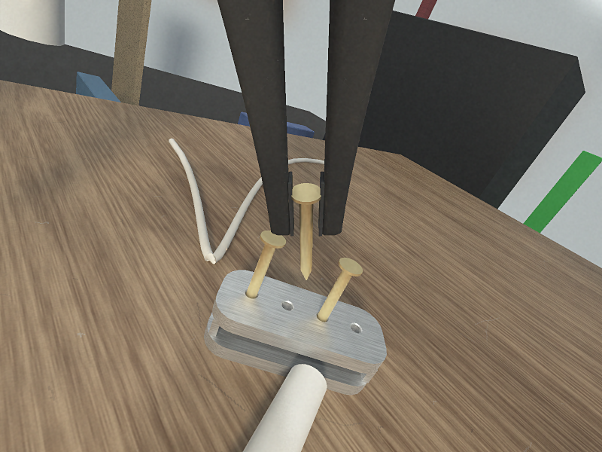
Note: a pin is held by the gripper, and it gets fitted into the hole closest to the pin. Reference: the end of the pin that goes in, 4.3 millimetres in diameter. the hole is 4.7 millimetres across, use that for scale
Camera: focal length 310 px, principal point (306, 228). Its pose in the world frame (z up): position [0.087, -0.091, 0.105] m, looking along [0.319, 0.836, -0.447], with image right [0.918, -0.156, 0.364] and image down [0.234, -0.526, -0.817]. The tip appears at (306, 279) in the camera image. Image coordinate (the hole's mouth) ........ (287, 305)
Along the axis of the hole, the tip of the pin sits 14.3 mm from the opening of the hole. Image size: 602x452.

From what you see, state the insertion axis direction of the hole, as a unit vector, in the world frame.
[0.00, 0.00, -1.00]
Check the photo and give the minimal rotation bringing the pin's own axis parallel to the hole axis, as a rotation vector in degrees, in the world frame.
[-11, 23, 0]
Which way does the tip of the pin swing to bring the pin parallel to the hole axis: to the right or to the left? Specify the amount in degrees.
16 degrees left
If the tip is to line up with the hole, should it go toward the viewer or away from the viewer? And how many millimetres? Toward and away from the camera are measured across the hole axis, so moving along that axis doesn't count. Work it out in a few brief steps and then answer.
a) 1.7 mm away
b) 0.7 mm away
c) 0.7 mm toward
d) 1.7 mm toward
Tip at (306, 279), hole at (287, 305)
Gap along the axis ≈ 14.3 mm
Pushed straight in, it lands at (293, 305)
Its miss has a component of 2.7 px away from the viewer
Scale that way ≈ 1.63 px/mm
Offset = 2.7 / 1.63 = 1.7 mm
So: d
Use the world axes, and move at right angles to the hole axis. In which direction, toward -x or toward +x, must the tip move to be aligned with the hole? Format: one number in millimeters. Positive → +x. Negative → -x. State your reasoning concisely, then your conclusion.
Move to the right ≈ -2.2 mm, along [0.91, -0.42, 0.00]
Move away from the viewer ≈ -1.6 mm, along [0.42, 0.91, 0.00]
x: -2.2 × 0.91 + -1.6 × 0.42 = -2.7 mm
So: -2.7
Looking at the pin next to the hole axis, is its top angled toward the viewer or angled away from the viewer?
toward
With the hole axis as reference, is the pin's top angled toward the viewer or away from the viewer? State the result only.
toward
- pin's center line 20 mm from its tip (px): (306, 243)
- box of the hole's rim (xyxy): [282, 301, 293, 309]
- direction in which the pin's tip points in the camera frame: [0.00, 0.73, 0.68]
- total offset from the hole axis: 2.8 mm
